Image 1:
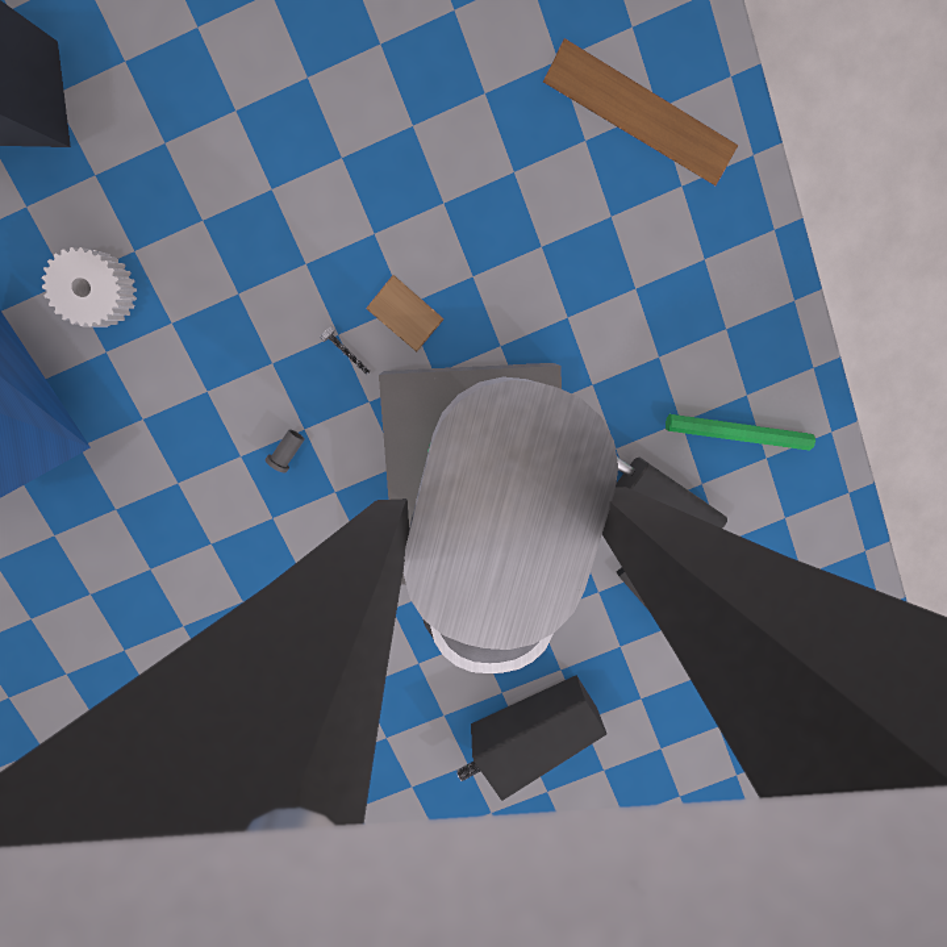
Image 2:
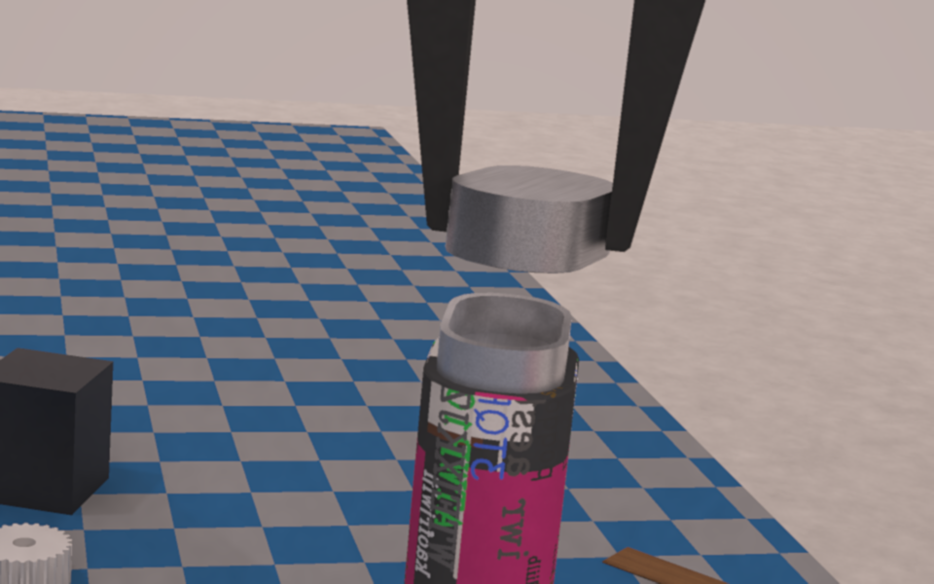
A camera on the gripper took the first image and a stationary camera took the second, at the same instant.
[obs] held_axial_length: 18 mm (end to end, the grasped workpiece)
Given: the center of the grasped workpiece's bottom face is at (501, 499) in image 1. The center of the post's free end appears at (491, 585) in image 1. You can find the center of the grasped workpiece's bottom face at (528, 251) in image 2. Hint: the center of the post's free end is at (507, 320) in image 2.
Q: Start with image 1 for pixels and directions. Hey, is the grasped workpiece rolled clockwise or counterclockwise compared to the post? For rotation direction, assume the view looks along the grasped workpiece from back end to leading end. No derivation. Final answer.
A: Clockwise

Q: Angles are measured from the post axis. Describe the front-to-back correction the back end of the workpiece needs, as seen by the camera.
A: Leaning away from the camera

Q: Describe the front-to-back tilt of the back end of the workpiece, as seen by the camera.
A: Leaning toward the camera

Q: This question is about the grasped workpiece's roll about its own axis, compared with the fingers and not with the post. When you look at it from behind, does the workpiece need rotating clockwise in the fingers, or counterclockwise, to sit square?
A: counterclockwise

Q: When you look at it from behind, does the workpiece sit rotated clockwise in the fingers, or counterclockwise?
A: clockwise

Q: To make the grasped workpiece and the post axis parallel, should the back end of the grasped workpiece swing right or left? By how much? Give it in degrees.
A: Left, 1°

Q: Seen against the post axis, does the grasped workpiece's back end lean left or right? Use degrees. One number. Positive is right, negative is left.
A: 1

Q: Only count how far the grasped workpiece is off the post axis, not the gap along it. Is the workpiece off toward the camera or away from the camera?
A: toward the camera

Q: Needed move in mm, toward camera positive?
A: -24.6 mm

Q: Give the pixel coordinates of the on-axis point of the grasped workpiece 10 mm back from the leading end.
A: (505, 510)

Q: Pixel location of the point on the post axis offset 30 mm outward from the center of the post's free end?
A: (500, 644)

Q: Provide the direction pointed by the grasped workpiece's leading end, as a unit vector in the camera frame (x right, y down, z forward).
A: [-0.05, -0.18, 0.98]

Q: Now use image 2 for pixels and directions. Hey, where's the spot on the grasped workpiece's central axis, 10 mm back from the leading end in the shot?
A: (533, 213)

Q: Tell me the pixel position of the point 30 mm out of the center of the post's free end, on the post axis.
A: (519, 203)

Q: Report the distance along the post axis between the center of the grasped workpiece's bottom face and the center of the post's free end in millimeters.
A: 11.9 mm

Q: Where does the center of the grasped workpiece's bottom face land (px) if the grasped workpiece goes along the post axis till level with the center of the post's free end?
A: (524, 294)

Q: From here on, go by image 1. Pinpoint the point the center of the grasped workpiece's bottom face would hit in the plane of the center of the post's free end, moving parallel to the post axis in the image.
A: (497, 485)
